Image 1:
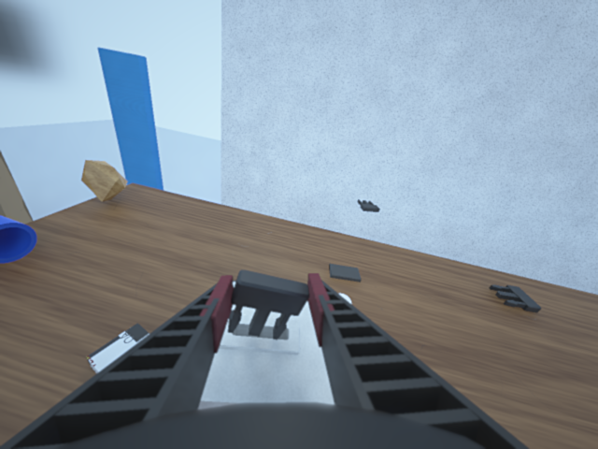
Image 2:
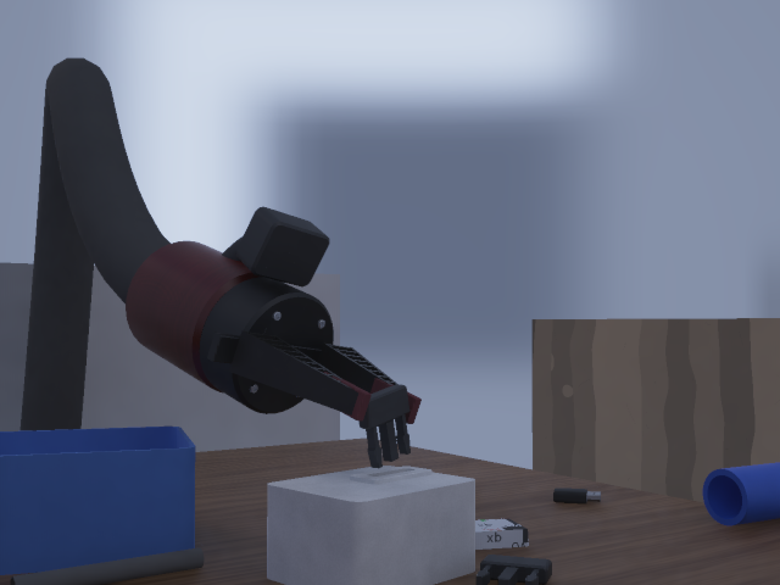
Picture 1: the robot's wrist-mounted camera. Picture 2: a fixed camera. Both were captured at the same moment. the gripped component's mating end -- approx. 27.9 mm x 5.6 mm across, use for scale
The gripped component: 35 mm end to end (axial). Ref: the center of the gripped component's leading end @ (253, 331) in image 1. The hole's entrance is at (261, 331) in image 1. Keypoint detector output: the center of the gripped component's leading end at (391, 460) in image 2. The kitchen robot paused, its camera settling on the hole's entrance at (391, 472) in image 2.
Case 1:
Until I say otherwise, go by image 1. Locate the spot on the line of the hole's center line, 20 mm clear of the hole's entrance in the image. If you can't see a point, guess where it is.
(265, 305)

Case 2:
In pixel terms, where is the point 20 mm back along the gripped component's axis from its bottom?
(265, 305)

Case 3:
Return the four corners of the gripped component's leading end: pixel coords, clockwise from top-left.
(229, 322), (277, 329), (277, 340), (227, 332)

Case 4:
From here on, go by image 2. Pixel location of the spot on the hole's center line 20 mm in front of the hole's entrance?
(391, 431)

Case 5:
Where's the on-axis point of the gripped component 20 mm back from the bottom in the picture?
(385, 421)

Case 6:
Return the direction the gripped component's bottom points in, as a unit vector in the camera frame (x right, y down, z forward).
[0.14, 0.98, 0.11]

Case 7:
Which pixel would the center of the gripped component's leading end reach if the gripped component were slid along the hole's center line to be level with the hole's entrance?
(391, 470)

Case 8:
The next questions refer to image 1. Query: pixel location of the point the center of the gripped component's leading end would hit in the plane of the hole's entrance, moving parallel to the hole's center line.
(253, 337)

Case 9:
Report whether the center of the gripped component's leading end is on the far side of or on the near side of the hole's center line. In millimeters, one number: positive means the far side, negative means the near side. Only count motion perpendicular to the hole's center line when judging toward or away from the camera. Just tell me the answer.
-3.7

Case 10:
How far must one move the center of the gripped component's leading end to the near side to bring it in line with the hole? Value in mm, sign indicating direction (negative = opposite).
-3.7

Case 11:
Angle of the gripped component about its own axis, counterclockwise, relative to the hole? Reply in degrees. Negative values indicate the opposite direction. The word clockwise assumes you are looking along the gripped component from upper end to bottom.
3.8

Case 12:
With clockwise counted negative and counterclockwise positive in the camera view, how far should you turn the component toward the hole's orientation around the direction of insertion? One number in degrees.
-3.8°

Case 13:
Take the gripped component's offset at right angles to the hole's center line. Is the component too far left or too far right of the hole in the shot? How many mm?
Left, 3.8 mm

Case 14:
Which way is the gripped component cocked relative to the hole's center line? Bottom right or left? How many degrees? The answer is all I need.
11.4° left

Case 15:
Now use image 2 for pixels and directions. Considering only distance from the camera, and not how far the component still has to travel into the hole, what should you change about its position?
Move it closer to the camera

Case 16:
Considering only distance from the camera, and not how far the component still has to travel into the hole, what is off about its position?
It is too far from the camera

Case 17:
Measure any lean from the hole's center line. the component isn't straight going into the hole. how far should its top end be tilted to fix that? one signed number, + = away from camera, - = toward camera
+8.1°

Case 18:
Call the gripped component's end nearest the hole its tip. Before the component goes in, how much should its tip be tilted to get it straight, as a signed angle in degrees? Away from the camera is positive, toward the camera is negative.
-8.1°
